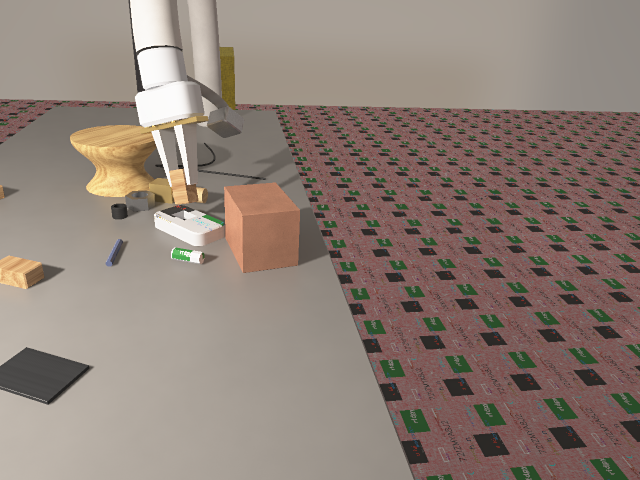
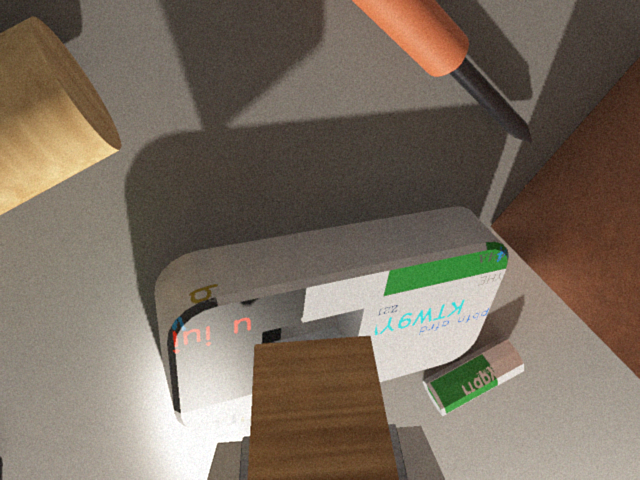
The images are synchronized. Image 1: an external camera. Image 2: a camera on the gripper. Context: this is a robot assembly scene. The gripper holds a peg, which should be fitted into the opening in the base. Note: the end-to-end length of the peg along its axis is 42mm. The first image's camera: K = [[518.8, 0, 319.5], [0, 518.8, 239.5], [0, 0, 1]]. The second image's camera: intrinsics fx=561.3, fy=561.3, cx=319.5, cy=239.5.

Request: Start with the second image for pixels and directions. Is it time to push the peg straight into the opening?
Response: No. Swing the peg's tail end 15 deg right and 13 deg away from the camera, pivoting on its tip. Roll it 7 deg clockwise, as seen from its tail end. Move the peg 1 mm right and 11 mm away from the camera. Then push it straight in.
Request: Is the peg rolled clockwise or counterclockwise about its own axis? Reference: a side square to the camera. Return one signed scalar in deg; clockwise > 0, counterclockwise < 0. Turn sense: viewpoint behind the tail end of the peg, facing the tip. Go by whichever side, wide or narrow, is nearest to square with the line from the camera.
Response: 0
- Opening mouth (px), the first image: [184, 215]
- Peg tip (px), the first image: [187, 203]
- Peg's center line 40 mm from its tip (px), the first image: [181, 171]
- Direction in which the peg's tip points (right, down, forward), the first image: [0.14, 0.98, 0.15]
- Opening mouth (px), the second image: [311, 346]
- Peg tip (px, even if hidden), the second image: [314, 365]
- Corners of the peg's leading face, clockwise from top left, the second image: [261, 344], [363, 336], [364, 386], [268, 393]
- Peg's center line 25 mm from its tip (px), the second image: [322, 470]
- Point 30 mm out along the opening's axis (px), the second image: [364, 456]
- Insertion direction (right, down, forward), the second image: [-0.38, -0.61, 0.69]
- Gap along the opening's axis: 12 mm
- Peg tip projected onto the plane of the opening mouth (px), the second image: [295, 325]
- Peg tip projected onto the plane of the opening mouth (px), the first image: [187, 212]
